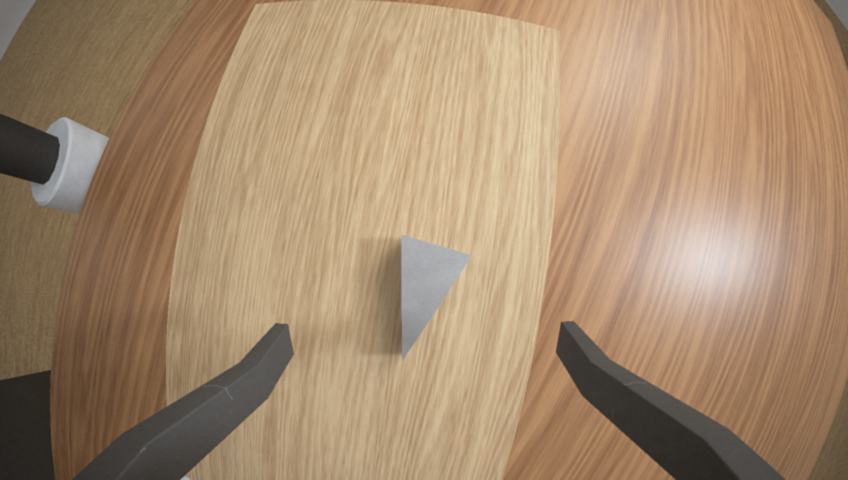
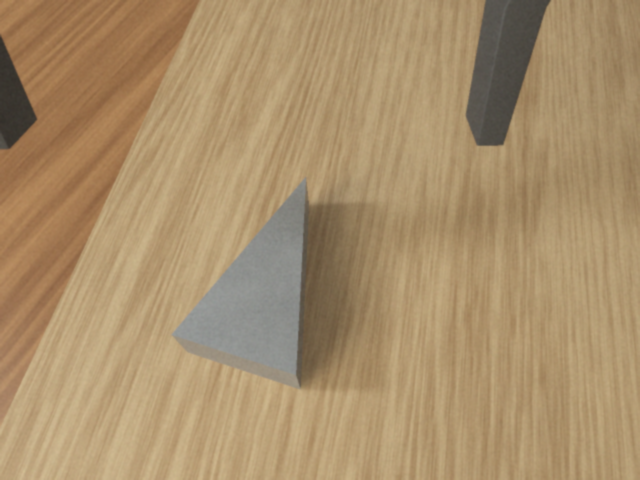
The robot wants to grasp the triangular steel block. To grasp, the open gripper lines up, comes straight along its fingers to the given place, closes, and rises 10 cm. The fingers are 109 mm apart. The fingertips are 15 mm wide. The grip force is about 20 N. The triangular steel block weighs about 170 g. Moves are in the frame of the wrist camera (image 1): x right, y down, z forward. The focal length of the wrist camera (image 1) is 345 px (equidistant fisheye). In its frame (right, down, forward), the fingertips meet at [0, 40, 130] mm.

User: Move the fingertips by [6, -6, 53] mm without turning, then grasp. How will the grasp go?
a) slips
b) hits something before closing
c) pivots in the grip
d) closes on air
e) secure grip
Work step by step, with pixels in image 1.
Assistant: Open fingertips: [336, 304] and [533, 301]
Their height above the table: 9 mm
Way in: clear.
The fingers overlap it by 12 mm from their tips.
Width at the pads: 22 mm
Once gripped, the pads press on it about 15° from head-on.
Weight: about 170 g
Center of mass: [425, 283]
The pads can hold that.
Answer: e
